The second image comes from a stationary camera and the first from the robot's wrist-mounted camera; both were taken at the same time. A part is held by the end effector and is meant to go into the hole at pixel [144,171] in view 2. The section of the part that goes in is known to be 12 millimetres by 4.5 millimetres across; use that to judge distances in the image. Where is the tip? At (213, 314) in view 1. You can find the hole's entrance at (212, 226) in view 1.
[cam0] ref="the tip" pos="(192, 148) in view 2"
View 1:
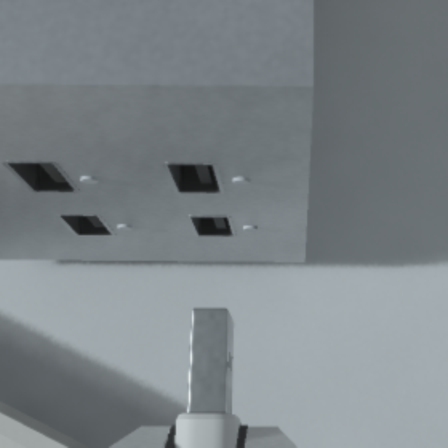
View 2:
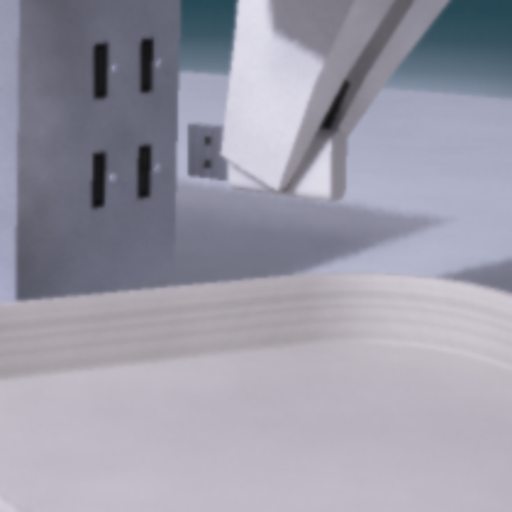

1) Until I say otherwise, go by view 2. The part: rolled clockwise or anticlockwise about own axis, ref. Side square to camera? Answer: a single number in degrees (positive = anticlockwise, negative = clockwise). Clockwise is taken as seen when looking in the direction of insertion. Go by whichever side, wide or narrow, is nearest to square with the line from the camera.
10
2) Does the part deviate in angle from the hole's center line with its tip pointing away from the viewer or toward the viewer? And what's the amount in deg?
0°
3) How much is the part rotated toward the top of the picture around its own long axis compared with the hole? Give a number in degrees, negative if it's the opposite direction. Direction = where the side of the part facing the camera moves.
0
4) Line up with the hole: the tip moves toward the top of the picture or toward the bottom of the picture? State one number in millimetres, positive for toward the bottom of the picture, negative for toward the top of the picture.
6.7
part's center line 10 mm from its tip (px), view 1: (211, 398)
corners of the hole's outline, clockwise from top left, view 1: (189, 216), (227, 216), (233, 236), (198, 235)
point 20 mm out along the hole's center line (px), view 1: (205, 379)
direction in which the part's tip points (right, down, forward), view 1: [0.00, -0.92, 0.39]
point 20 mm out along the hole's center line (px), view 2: (215, 181)
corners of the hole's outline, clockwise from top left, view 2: (138, 146), (151, 144), (149, 196), (137, 199)
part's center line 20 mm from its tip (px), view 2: (266, 157)
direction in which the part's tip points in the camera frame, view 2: [-0.78, -0.09, 0.62]
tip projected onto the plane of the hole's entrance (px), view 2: (147, 143)
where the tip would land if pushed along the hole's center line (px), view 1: (217, 215)
